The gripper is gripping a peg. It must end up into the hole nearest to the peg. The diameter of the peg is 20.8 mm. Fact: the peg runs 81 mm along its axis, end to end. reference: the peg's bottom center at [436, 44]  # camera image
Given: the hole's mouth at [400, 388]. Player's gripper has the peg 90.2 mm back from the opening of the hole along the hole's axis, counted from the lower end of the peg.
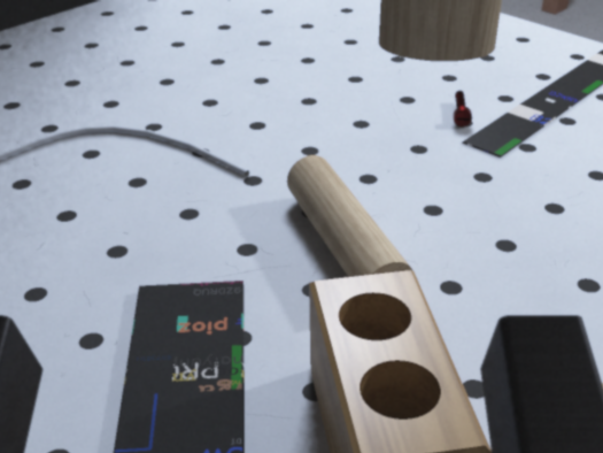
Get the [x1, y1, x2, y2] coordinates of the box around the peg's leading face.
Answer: [378, 28, 494, 61]
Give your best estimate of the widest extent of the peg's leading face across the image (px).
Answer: 116 px
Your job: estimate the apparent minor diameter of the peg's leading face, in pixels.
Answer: 32 px
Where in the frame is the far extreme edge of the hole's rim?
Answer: [403, 360]
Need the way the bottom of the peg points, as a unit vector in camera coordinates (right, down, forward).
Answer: [0.00, 0.80, 0.60]
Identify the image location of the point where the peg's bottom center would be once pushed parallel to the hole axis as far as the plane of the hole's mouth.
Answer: [400, 388]
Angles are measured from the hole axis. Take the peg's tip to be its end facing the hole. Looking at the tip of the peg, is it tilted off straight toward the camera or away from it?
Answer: Toward
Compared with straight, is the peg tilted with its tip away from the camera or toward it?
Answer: It's tilted with its tip toward the camera.
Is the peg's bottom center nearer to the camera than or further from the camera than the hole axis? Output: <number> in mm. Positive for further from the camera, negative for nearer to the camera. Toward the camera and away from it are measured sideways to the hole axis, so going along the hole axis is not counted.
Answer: 0.1
